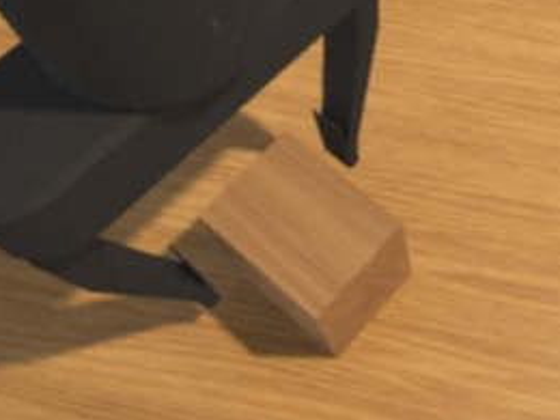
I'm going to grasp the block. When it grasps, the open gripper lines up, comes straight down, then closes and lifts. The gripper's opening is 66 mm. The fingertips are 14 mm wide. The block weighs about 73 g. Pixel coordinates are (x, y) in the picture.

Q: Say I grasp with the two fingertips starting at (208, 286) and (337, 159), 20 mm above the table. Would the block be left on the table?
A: No.
